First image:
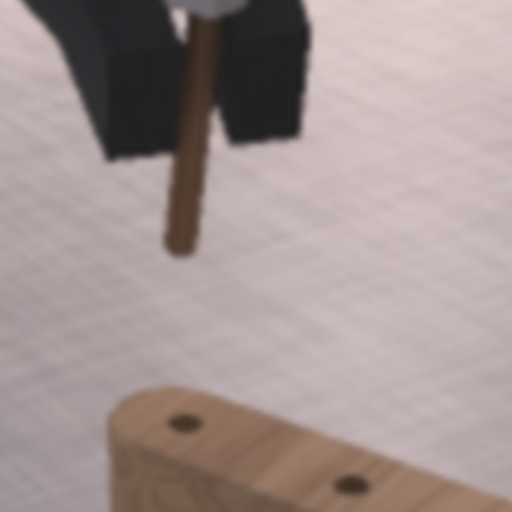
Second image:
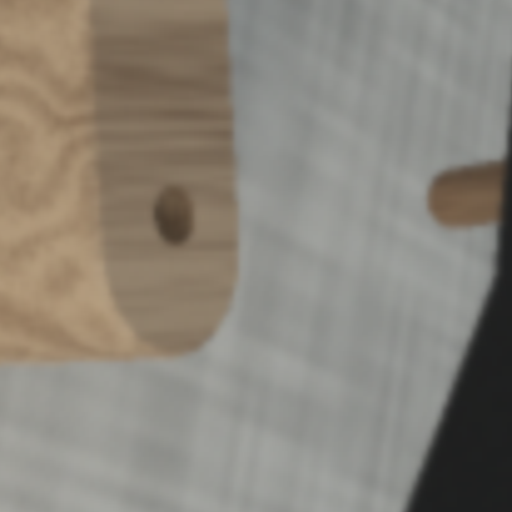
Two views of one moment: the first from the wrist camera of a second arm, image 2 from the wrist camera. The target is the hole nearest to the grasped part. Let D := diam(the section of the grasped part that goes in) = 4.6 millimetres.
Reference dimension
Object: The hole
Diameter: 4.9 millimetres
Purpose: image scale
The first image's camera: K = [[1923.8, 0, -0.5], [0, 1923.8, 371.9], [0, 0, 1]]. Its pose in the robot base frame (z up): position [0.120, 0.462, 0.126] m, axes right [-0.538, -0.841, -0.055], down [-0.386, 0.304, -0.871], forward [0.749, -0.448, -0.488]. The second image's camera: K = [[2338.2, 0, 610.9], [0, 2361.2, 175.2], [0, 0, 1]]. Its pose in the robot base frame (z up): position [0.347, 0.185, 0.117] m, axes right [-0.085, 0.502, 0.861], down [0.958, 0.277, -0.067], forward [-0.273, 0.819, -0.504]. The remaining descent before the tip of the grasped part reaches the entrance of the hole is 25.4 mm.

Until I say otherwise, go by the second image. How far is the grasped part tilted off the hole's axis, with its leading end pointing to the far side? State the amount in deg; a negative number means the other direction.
5
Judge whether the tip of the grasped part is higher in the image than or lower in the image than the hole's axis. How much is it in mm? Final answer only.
lower, 0.6 mm
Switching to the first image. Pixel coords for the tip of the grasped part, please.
(179, 257)
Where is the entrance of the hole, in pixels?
(185, 423)
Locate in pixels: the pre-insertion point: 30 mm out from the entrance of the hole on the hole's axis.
(183, 225)
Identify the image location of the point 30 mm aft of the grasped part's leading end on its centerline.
(202, 37)
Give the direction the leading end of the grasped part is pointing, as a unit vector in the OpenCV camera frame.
[-0.05, 0.88, 0.48]
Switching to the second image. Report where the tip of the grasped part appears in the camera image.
(433, 202)
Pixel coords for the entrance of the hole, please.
(174, 215)
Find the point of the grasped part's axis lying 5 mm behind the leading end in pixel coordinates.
(484, 193)
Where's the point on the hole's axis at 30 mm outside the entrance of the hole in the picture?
(481, 191)
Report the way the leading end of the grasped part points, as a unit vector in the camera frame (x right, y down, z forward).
[-0.81, 0.14, 0.57]
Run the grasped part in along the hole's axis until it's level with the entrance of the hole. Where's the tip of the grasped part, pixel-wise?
(177, 222)
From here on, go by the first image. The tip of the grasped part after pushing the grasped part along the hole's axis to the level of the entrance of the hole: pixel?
(180, 423)
